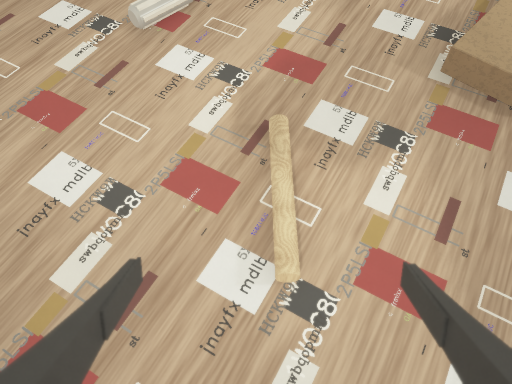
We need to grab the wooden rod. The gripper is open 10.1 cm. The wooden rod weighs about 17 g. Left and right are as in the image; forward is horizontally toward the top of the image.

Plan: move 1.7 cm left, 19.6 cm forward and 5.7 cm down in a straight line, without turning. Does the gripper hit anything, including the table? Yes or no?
No
